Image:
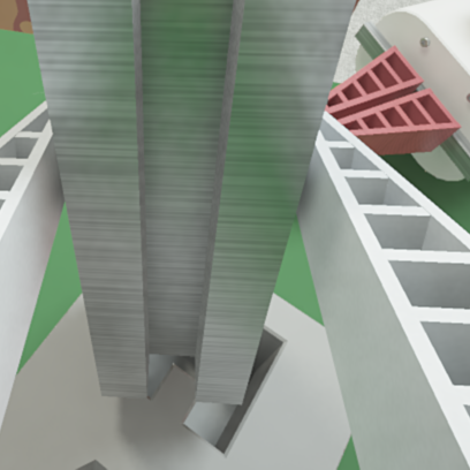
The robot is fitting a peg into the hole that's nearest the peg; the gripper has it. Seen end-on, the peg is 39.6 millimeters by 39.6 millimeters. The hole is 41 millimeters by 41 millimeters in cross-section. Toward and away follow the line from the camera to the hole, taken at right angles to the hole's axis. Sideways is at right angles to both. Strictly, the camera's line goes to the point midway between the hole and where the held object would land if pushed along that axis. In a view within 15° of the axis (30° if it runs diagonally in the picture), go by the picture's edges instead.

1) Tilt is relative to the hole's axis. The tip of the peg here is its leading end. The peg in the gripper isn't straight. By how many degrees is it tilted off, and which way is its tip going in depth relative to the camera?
2°, tip toward the camera
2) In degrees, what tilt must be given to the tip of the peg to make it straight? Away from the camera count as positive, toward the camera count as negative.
+2°
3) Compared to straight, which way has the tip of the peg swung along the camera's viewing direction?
Toward the camera
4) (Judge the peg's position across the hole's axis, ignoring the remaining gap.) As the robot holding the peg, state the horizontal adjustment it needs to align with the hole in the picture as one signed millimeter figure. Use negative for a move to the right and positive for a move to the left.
-10.9 mm
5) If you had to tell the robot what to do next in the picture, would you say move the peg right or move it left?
I'd say move it right.
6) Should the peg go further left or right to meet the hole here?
right
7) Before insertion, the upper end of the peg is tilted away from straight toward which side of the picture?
Left
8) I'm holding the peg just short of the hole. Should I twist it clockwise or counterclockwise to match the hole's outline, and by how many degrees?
Clockwise, 31 degrees.
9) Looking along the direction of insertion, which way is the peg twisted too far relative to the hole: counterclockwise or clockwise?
counterclockwise
